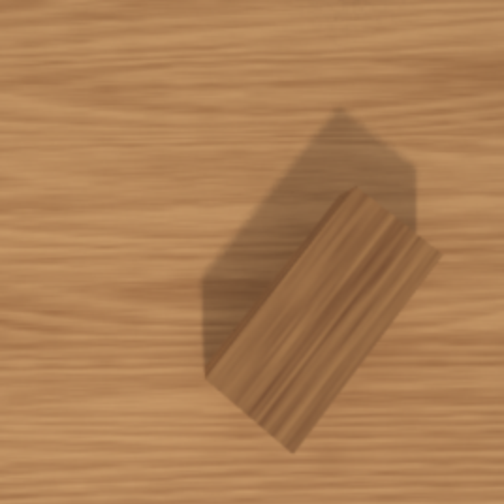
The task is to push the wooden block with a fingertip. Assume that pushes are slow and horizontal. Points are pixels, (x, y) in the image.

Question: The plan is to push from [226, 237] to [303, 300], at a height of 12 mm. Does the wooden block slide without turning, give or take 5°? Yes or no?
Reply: Yes
